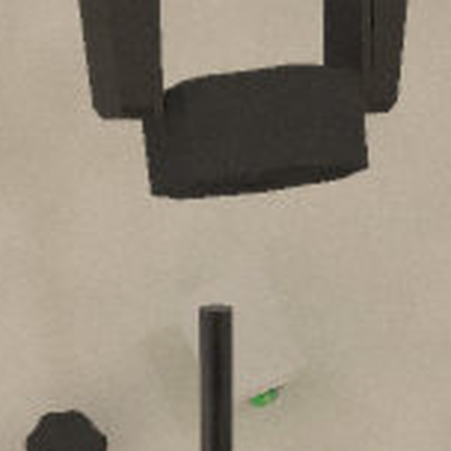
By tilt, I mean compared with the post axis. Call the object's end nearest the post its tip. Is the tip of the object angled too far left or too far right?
Too far right
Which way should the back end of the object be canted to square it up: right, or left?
It should be canted right.
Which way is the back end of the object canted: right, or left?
It's canted left.
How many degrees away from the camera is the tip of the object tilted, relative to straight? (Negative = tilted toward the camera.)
-11°
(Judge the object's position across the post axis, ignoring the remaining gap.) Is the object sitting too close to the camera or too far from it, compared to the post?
Too far
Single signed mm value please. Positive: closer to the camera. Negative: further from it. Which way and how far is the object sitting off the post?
-3
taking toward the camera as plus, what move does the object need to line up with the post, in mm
+3 mm
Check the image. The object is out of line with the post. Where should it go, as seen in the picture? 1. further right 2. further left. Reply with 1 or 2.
2
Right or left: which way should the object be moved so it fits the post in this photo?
left
